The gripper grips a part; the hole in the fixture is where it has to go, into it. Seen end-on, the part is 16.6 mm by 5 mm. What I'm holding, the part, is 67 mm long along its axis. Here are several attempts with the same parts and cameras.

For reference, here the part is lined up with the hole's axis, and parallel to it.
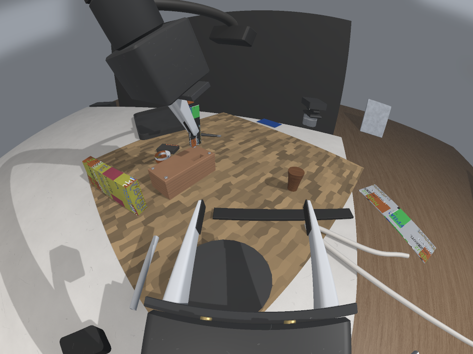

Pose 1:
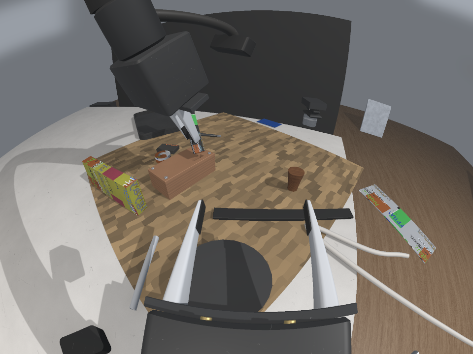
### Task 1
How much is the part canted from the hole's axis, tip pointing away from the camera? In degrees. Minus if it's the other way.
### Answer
-33
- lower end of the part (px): (199, 152)

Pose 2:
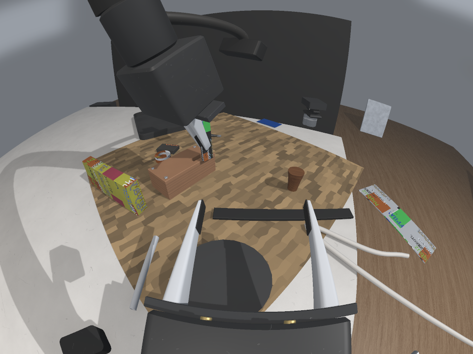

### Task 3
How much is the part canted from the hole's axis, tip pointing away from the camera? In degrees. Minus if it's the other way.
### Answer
-9
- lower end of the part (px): (207, 159)

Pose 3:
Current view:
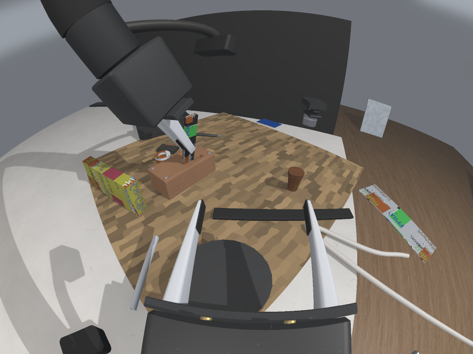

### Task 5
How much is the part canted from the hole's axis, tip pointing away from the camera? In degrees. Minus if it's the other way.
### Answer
+6
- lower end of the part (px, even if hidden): (188, 161)
